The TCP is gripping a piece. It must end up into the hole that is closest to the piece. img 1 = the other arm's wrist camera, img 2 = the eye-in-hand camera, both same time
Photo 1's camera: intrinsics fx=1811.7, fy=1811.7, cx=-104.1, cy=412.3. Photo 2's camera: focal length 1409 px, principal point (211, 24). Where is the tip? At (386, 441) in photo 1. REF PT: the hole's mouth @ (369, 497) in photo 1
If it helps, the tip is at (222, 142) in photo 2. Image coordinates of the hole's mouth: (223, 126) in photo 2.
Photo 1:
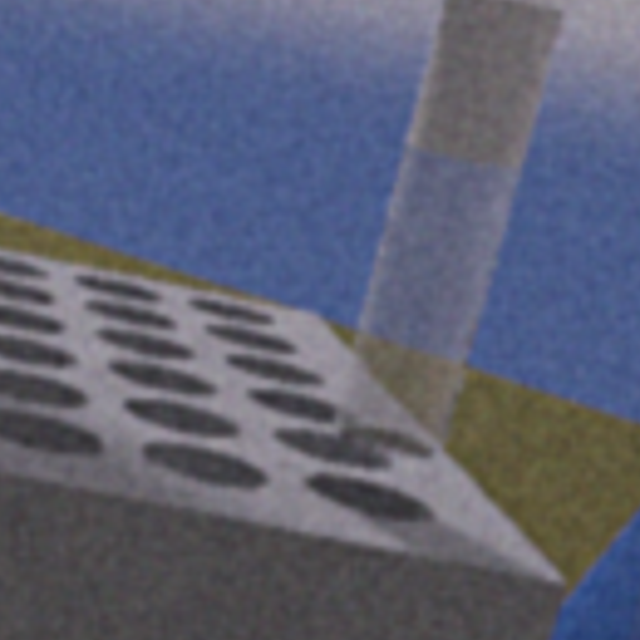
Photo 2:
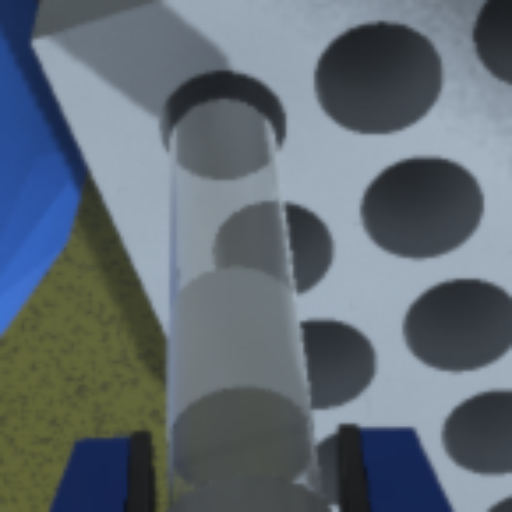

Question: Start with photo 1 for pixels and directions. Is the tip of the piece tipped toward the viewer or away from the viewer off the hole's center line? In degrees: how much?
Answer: 1° away

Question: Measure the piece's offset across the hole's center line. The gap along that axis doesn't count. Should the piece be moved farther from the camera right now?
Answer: Yes

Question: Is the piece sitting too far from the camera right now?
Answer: No
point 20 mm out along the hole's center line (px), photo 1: (413, 345)
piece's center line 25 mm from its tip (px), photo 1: (439, 243)
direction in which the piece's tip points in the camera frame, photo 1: [-0.17, 0.94, 0.29]
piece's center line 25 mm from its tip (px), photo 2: (230, 259)
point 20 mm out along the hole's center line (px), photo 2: (225, 214)
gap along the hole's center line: 8.1 mm
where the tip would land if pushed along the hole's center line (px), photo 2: (221, 109)
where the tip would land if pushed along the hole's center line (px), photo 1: (368, 502)
